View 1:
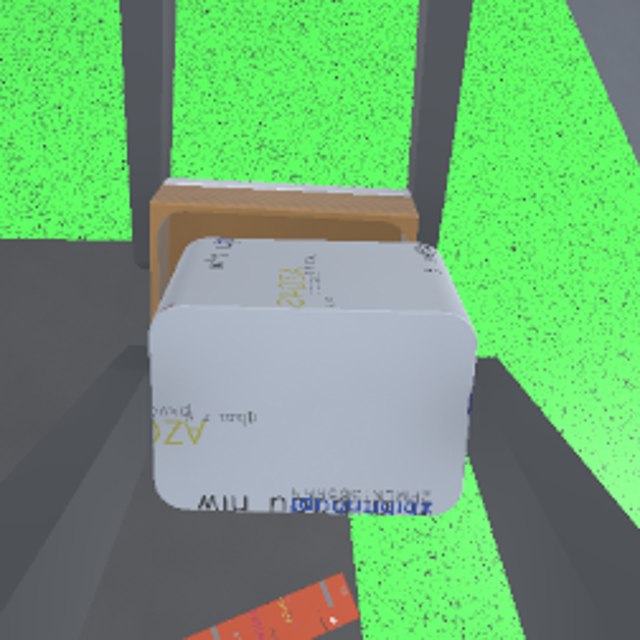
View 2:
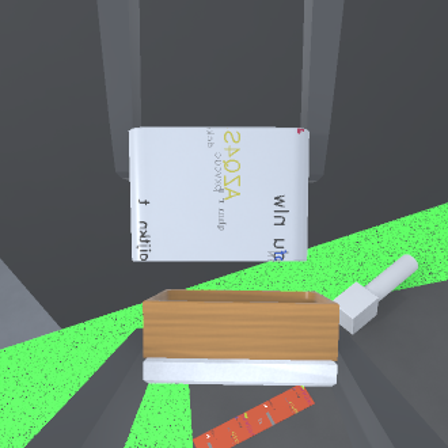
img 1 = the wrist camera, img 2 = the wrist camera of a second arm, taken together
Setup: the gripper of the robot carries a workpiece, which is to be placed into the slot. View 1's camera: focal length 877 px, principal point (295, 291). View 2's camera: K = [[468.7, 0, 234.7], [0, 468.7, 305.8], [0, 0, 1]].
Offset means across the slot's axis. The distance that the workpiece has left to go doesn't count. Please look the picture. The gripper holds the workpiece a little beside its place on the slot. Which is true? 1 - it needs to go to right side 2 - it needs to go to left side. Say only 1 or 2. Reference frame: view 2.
1

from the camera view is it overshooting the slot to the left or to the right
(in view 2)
to the left

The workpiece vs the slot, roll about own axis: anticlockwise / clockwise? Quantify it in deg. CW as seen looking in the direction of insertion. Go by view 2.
Anticlockwise, 1°

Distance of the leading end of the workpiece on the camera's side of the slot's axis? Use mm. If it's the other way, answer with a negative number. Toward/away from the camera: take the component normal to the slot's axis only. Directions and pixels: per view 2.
-1.1

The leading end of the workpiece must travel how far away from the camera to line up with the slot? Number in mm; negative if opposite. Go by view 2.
-1.1

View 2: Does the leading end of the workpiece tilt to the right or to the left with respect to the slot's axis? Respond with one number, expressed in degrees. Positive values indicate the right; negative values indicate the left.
1

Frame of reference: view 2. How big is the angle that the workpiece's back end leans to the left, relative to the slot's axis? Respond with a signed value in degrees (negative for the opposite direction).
1
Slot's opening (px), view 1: (279, 302)
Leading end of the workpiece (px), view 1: (310, 328)
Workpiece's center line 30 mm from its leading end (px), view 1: (310, 391)
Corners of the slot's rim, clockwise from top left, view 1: (156, 209), (411, 222), (395, 389), (158, 376)
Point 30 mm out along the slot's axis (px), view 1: (272, 357)
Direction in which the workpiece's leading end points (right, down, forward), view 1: [0.02, -0.35, 0.94]
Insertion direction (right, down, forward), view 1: [0.03, -0.35, 0.94]
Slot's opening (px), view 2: (241, 295)
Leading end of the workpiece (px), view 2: (220, 260)
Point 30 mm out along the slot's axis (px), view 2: (242, 207)
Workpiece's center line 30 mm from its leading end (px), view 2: (220, 171)
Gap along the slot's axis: 12.2 mm
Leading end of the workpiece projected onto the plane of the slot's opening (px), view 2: (220, 294)
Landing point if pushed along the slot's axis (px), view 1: (311, 307)
